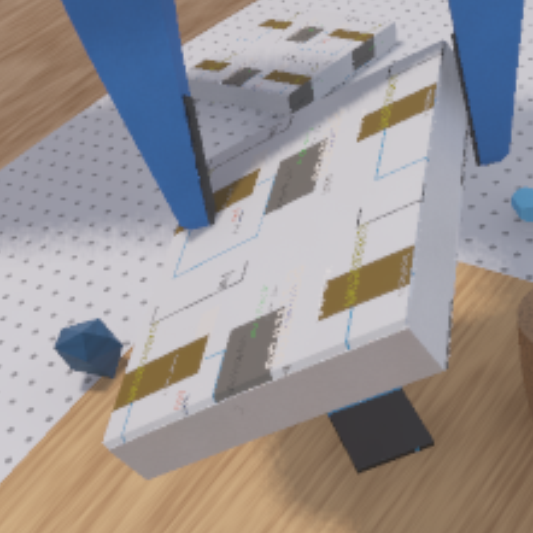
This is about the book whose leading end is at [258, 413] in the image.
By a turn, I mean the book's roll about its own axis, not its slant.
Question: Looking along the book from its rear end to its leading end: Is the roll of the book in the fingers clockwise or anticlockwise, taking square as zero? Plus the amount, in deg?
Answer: clockwise, 21 degrees
